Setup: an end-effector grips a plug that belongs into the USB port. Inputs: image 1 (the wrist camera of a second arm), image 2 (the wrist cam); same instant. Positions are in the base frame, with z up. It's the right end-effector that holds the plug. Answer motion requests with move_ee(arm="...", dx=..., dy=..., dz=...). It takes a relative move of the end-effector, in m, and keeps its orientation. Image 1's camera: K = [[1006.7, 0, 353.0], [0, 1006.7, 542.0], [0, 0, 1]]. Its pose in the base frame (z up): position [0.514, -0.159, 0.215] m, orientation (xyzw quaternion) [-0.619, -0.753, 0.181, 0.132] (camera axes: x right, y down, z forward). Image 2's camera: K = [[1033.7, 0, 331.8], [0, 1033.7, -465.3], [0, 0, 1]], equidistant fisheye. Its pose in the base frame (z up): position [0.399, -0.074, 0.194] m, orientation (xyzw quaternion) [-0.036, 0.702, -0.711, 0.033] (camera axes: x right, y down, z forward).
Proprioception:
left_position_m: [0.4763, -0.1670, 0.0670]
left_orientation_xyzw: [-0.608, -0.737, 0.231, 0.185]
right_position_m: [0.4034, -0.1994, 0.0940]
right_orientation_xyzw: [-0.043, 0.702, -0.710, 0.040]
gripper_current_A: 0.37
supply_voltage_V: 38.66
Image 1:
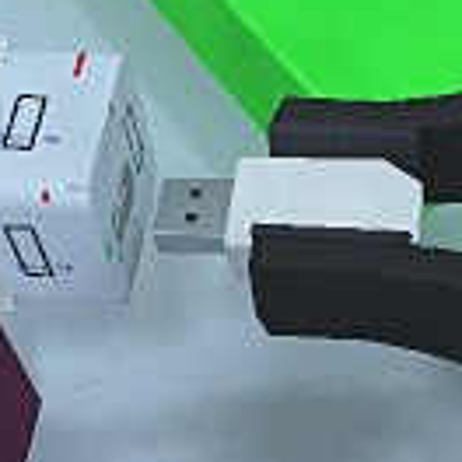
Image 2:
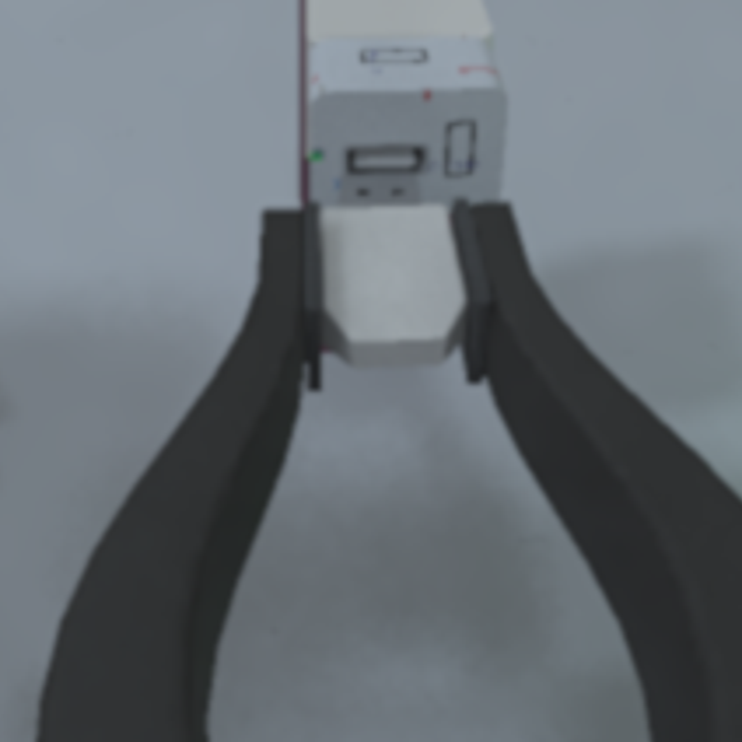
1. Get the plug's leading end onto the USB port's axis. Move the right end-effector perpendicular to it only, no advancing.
move_ee(arm="right", dx=-0.0016, dy=-0.0002, dz=0.0004)
